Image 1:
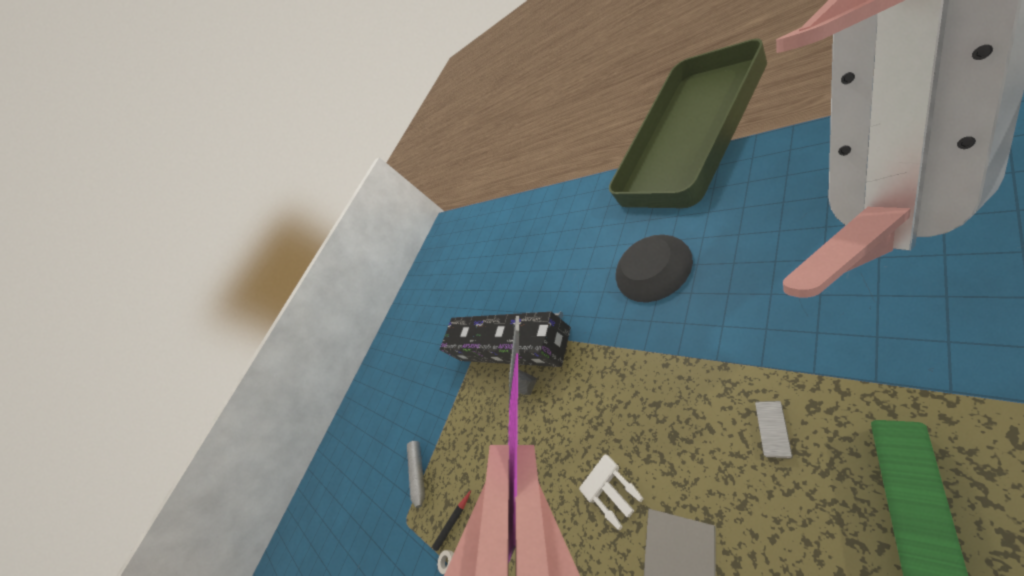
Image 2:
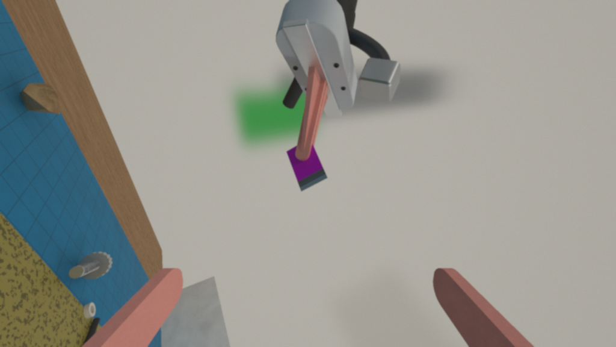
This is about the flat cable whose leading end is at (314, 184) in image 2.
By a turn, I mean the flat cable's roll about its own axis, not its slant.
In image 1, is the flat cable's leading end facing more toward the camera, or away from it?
Away

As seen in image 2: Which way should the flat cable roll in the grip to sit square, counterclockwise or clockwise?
Clockwise
